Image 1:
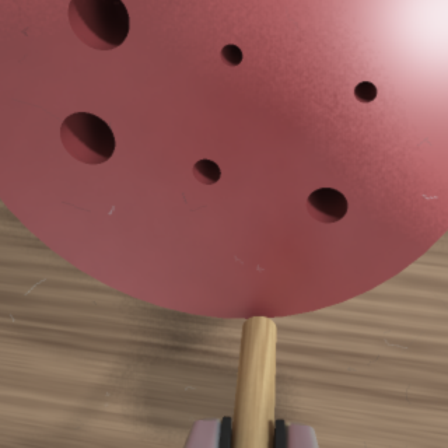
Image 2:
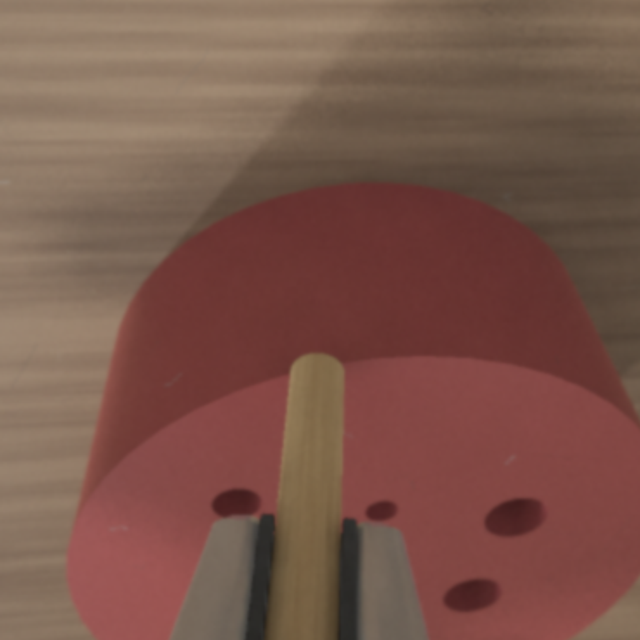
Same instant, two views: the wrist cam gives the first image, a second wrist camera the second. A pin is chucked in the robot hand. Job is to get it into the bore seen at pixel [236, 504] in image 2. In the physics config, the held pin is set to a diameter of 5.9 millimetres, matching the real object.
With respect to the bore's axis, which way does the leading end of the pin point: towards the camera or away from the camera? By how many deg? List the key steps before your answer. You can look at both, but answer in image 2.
Leading end at (317, 372)
20 mm back along its center line: (305, 564)
If it were straight, that would be at (331, 570)
The difference has a component of 5.6 px towards the camera
At about 6.57 px/mm, that's 5.6 / 6.57 = 0.9 mm
Its back end leans asin(0.9 / 20) = 3° that way, so its leading end points away from the camera
Answer: away, 3°
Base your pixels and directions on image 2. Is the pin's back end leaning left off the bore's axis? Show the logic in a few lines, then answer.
Leading end at (317, 372)
20 mm back along its center line: (305, 564)
If it were straight, that would be at (331, 570)
The difference has a component of 25.4 px left
At about 11.62 px/mm, that's 25.4 / 11.62 = 2.2 mm
Its back end leans asin(2.2 / 20) = 6° that way, so its leading end points right
Answer: yes
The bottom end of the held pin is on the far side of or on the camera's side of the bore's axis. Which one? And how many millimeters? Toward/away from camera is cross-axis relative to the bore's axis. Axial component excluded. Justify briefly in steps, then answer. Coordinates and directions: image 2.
Image 2: leading end at (317, 372), bore at (236, 504)
Image 1: leading end at (259, 328), bore at (326, 205)
Let g be the gap along the axis, d the offset away from image 2's camera, and s the offset to the right in image 2
s ≈ 9.6 mm
In image 2 it looks -12.0 mm out along the axis: 0.86 g + 0.51 d - 0.03 s = -12.0
In image 1 it looks 21.5 mm out along the axis: 0.54 g - 0.84 d - 0.03 s = 21.5
Solving: g = 1.3 mm, d = -25.1 mm
Answer: camera's side, 25.1 mm
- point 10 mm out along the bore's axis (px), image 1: (324, 246)
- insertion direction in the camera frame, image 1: [0.12, -0.37, 0.92]
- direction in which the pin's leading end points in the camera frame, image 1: [0.01, -0.42, 0.91]
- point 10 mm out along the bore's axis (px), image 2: (233, 592)
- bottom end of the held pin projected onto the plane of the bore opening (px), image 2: (316, 362)
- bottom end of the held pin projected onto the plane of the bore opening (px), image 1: (260, 322)
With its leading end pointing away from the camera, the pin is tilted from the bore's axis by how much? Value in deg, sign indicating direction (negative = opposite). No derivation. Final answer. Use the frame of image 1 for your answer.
-2
